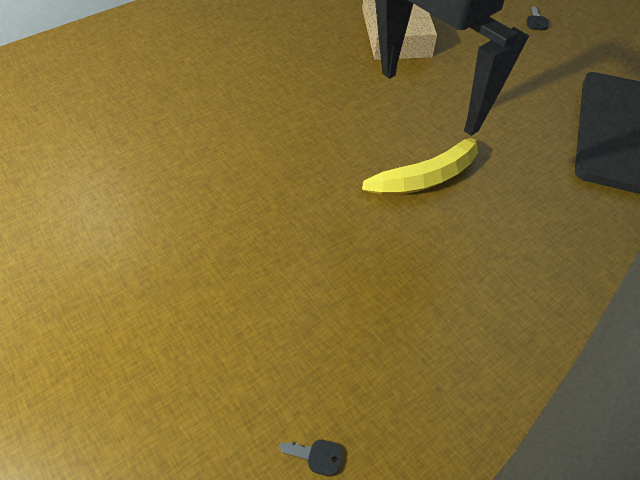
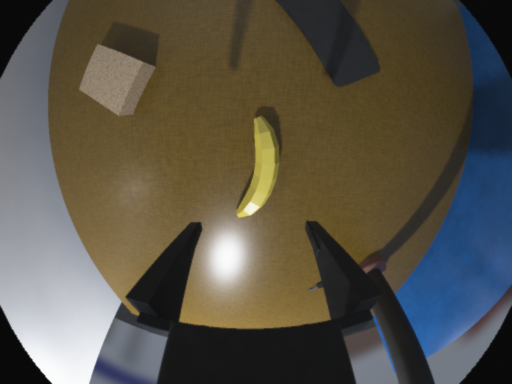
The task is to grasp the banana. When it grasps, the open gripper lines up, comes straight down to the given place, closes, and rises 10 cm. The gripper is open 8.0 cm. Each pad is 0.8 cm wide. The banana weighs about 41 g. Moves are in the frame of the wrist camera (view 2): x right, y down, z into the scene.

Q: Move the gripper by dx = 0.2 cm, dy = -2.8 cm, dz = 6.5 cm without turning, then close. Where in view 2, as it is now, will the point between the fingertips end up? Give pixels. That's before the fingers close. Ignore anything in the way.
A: (256, 190)

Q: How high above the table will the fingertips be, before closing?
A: 1.8 cm

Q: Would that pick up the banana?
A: No.
